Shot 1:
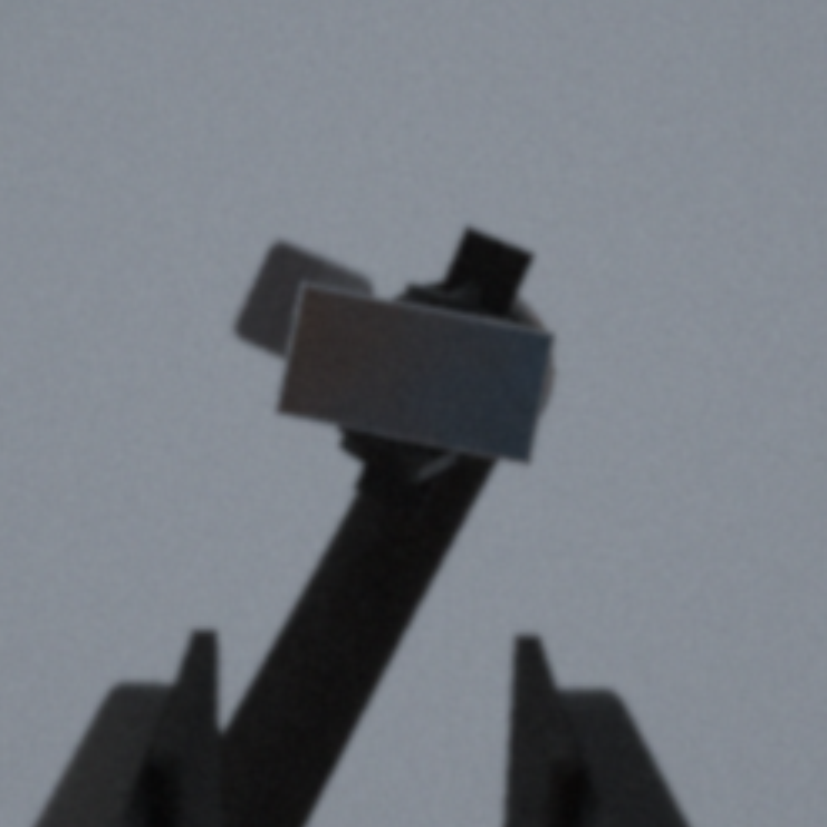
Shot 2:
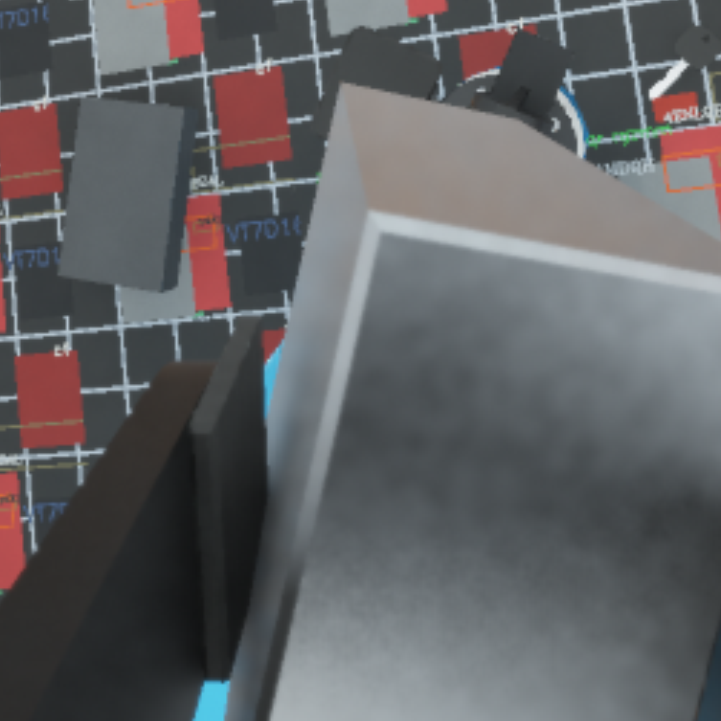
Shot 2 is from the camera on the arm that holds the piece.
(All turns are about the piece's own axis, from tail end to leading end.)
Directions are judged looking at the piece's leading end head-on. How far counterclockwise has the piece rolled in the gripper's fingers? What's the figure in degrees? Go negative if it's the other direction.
12
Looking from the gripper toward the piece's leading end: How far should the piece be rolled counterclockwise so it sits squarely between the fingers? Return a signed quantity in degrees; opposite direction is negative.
12
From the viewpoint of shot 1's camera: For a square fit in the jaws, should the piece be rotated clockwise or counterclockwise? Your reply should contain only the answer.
clockwise
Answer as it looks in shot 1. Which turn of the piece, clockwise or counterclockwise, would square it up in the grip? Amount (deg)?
12° clockwise
